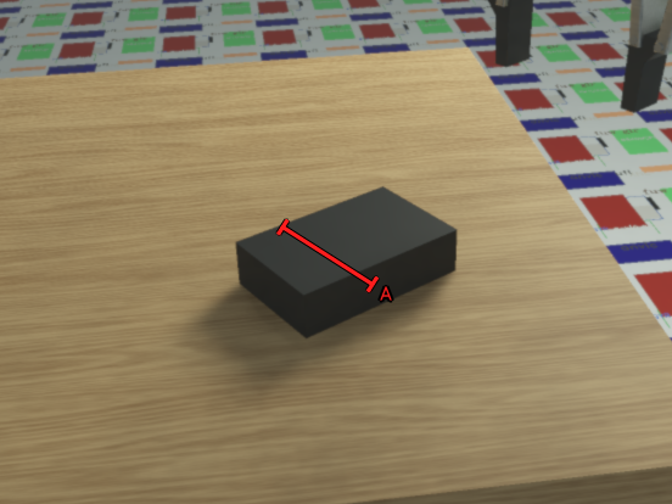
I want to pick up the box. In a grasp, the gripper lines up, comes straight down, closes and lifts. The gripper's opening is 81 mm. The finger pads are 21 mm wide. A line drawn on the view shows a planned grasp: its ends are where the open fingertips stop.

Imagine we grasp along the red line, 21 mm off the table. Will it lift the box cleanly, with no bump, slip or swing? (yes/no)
yes
